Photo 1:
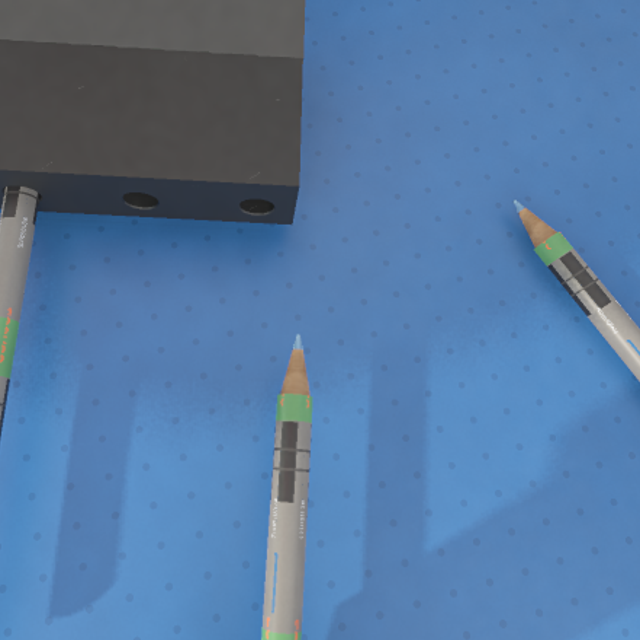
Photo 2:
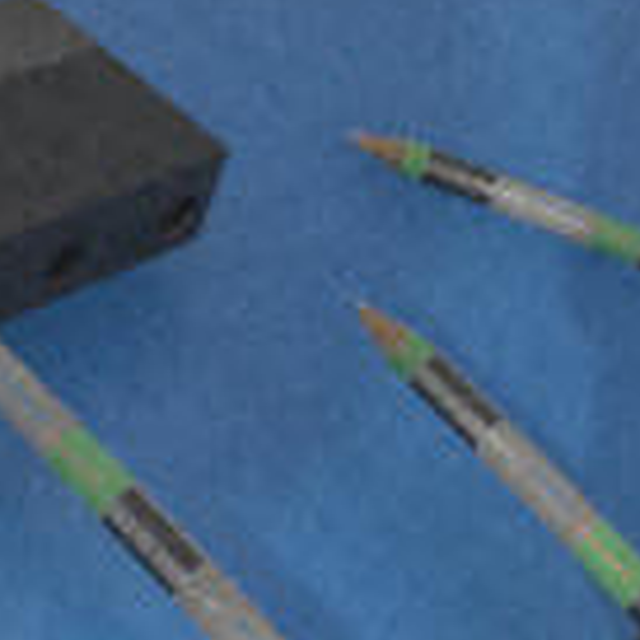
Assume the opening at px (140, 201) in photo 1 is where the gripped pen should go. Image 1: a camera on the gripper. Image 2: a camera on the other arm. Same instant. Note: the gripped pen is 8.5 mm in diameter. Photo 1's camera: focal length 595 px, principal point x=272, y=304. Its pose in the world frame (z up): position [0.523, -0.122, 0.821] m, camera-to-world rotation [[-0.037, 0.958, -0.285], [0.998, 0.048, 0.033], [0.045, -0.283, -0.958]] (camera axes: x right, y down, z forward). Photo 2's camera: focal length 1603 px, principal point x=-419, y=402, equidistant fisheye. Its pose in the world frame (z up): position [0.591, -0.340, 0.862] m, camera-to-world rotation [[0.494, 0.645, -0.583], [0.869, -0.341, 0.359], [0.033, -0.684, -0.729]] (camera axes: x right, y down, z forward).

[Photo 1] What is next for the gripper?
Move the gripped pen 42 mm left and 6 mm away from the camera. Then guide it straight in.
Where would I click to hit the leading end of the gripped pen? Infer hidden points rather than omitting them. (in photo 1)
x=298, y=335
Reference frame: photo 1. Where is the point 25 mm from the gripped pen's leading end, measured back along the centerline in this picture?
x=292, y=439
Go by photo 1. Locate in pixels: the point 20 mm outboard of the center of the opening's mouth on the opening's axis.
x=132, y=272
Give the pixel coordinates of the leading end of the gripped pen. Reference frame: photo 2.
x=348, y=296
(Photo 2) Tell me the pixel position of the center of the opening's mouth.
x=65, y=262
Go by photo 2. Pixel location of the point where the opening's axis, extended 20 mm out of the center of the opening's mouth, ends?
x=138, y=330
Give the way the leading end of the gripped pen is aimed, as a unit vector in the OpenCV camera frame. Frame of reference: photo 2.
[-0.47, -0.66, 0.59]
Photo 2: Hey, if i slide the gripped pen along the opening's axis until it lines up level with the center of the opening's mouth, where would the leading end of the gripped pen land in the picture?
x=221, y=186
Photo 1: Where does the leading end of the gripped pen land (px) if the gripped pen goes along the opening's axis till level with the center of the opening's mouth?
x=301, y=204
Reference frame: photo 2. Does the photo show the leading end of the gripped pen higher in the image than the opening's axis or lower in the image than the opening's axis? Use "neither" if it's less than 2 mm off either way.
Higher
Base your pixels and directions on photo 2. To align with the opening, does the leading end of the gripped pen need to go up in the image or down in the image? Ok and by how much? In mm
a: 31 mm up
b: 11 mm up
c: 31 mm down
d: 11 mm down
c
